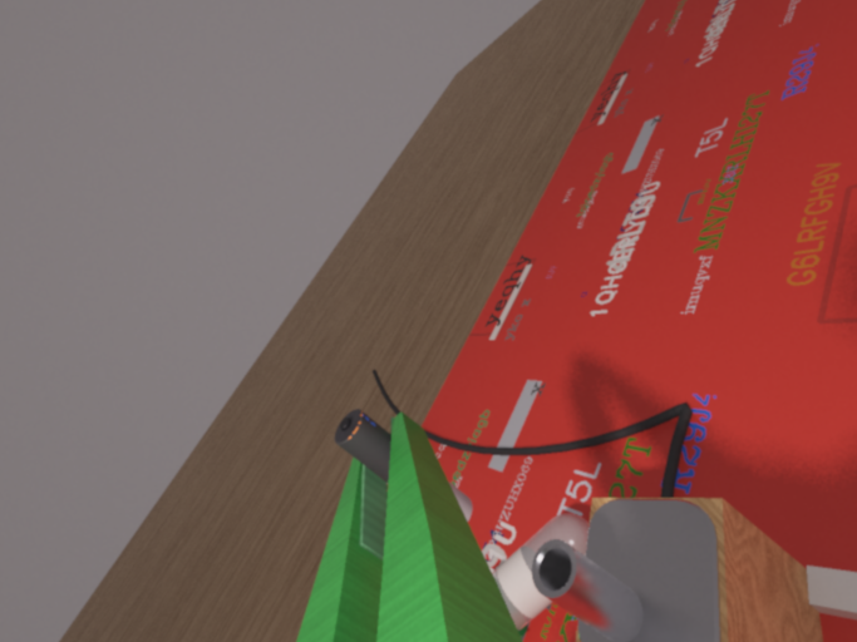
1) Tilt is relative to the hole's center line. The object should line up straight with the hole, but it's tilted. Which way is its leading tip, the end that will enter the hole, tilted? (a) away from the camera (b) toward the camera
a

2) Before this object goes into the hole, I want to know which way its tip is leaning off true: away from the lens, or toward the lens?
Away from the lens

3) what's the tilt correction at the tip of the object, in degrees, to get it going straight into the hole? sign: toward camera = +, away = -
+2°

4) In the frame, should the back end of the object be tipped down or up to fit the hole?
down

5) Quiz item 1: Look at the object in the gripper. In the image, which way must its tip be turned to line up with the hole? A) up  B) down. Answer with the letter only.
A

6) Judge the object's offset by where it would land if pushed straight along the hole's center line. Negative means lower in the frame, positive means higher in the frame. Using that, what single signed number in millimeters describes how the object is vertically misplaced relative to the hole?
-2.7 mm

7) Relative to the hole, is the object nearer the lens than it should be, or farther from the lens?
Nearer
